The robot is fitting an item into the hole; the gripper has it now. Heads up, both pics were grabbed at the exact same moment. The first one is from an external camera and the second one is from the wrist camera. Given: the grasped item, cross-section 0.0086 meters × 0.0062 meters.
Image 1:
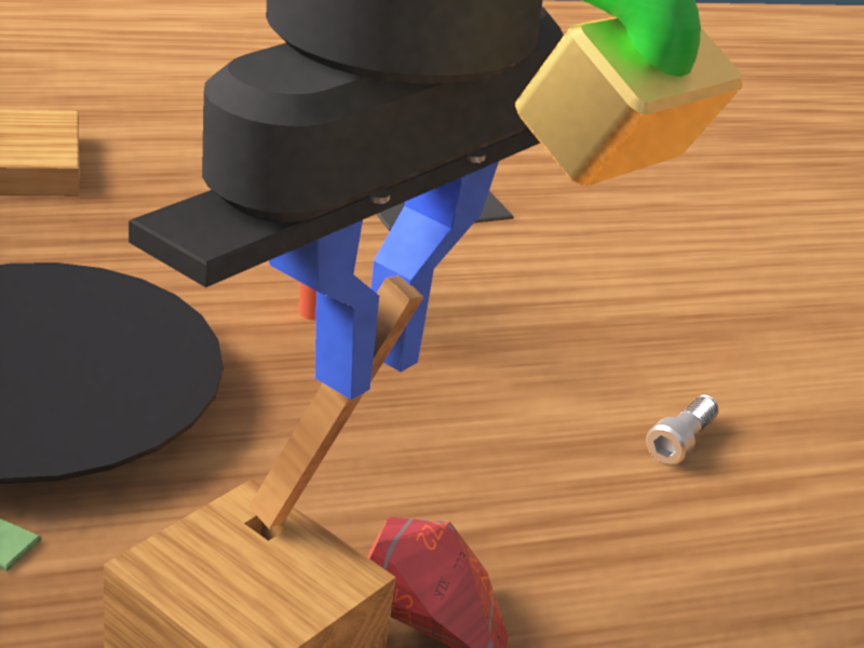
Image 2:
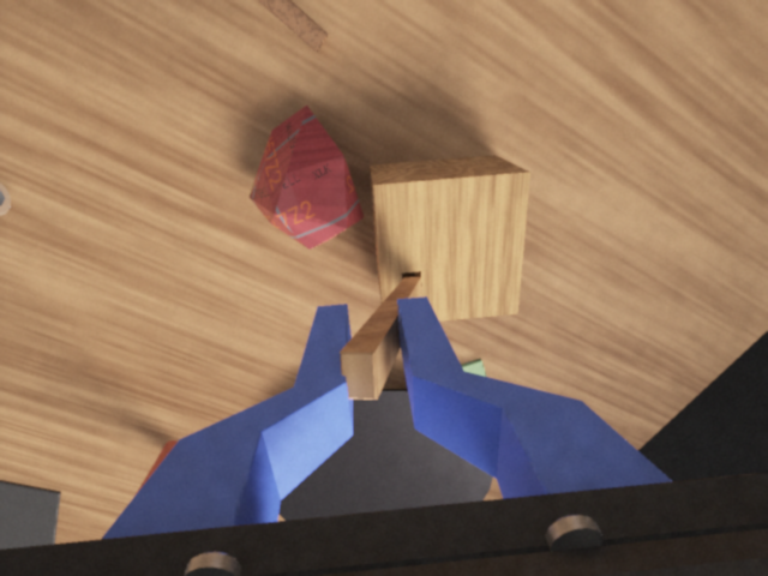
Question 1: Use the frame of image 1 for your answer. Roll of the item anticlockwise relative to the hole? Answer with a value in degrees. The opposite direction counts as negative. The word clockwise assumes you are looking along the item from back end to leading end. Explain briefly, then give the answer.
Across its leading end, its midline runs from [255, 504] to [275, 526]
Matched to the hole, that would run from [255, 504] to [275, 526]
So it's rolled about 0°
Final answer: 0
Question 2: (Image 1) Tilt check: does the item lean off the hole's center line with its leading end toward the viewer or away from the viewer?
away
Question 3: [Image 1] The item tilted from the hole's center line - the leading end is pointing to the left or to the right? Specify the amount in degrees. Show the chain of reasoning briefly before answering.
Leading end at [265, 515]
50 mm back along its center line: [346, 383]
If it were straight, that would be at [276, 364]
The difference has a component of 71.2 px to the right
At about 3.94 px/mm, that's 71.2 / 3.94 = 18.1 mm
Its back end leans asin(18.1 / 50) = 21° that way, so its leading end points to the left
Final answer: left, 21°
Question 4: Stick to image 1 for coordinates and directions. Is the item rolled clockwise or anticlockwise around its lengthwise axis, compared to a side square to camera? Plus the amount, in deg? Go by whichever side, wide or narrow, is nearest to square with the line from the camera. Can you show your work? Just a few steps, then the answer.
Across its leading end, its midline runs from [255, 504] to [275, 526]
Square to the camera, that would run from [252, 506] to [279, 523]
So it's rolled about 25° clockwise
Final answer: clockwise, 25°
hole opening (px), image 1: [265, 526]
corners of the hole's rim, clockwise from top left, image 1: [243, 523], [262, 511], [287, 529], [268, 541]
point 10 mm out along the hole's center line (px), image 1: [267, 498]
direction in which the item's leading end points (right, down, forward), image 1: [-0.47, 0.74, 0.48]
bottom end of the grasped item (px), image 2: [413, 288]
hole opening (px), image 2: [411, 283]
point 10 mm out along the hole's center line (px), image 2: [415, 296]
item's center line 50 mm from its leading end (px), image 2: [390, 325]
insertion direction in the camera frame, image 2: [-0.06, -0.44, 0.90]
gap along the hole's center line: 3.9 mm
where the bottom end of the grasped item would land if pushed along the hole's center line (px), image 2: [411, 284]
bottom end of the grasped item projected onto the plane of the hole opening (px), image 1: [265, 525]
